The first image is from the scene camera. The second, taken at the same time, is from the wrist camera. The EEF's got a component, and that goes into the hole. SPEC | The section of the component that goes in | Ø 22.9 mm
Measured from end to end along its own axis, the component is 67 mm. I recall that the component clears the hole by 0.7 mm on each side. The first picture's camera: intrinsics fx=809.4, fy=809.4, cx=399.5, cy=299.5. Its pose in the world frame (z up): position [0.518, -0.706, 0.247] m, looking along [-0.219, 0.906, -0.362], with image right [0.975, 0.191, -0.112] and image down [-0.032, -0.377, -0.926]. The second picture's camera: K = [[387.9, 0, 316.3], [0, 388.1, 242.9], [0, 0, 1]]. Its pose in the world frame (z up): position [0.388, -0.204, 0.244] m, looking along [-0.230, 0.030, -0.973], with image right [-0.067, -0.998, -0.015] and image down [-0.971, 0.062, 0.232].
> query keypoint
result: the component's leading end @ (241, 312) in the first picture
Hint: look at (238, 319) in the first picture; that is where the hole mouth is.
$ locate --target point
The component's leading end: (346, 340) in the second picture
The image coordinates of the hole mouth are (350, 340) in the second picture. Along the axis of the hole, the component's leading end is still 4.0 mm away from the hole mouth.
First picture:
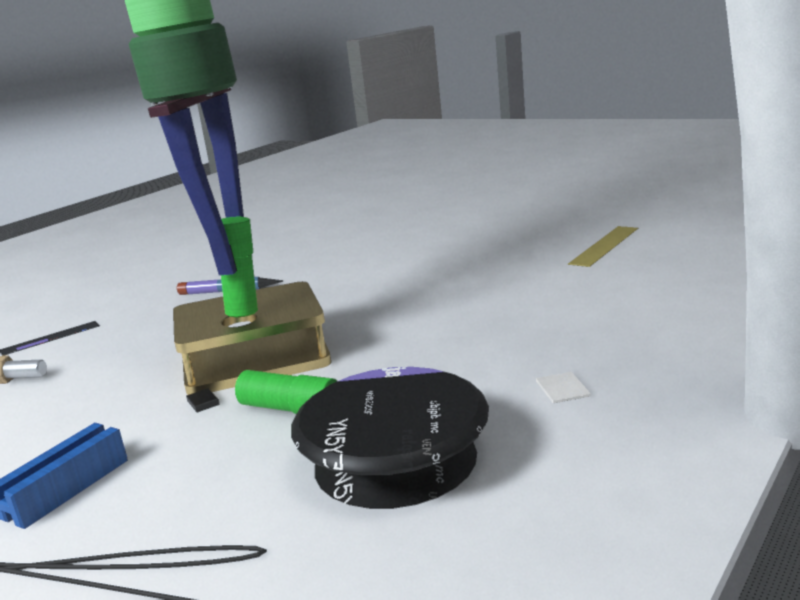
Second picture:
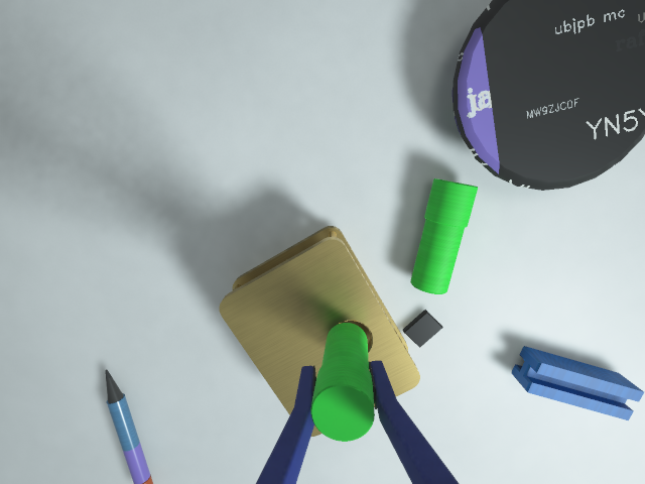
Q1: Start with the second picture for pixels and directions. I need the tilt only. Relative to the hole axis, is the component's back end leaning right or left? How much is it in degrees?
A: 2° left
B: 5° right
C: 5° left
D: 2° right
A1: C
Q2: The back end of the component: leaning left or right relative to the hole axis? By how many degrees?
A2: Left, 5°
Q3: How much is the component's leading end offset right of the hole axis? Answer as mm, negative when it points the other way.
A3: -2.1
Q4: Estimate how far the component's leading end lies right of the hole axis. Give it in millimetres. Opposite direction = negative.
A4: -2.1
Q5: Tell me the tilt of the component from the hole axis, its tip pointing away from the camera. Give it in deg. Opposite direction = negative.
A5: 3
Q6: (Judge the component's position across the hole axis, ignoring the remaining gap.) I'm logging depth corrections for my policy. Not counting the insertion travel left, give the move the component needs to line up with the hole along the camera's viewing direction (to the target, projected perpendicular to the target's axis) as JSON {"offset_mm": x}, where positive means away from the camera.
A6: {"offset_mm": 2.3}
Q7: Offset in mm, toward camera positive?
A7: 2.3 mm
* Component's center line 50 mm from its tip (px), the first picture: (234, 243)
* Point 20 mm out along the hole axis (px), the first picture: (233, 293)
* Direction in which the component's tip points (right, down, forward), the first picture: [0.05, 0.95, 0.29]
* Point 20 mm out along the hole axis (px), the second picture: (353, 358)
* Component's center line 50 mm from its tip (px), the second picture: (343, 390)
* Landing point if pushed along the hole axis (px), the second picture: (346, 337)
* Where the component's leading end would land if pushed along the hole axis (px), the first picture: (242, 318)
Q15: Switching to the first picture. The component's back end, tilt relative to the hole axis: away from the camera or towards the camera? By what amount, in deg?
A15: Away, 3°
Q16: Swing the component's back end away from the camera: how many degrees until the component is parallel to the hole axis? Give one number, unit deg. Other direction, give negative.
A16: -3
